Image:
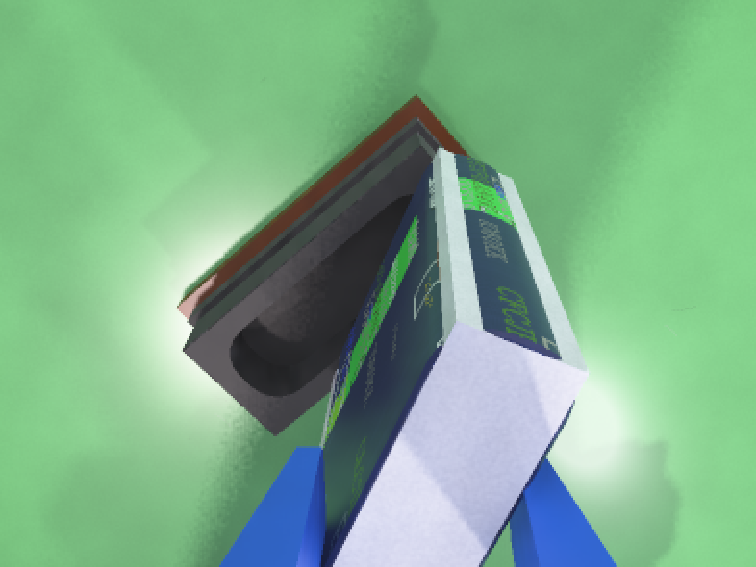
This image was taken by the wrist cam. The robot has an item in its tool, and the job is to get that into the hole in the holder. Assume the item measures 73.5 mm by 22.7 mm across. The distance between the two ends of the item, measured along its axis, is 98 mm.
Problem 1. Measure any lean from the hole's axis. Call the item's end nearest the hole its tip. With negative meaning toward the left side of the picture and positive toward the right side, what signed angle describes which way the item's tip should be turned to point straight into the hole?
-3°
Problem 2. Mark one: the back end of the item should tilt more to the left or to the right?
right
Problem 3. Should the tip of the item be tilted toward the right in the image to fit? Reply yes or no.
no
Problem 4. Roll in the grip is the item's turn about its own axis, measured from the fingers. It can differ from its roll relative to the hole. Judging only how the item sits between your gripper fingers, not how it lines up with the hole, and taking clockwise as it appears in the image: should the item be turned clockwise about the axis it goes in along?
No
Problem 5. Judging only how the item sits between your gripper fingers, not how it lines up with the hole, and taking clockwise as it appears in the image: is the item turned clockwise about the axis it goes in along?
Yes
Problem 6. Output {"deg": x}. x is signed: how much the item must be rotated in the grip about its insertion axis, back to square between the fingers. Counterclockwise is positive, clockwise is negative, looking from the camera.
{"deg": 24}
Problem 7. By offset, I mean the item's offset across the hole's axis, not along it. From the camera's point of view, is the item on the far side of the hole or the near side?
The near side
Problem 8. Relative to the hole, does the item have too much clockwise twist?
No.
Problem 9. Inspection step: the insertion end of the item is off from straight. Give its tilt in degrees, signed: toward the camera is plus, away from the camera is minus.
2°
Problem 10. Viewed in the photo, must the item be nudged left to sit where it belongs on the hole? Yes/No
Yes
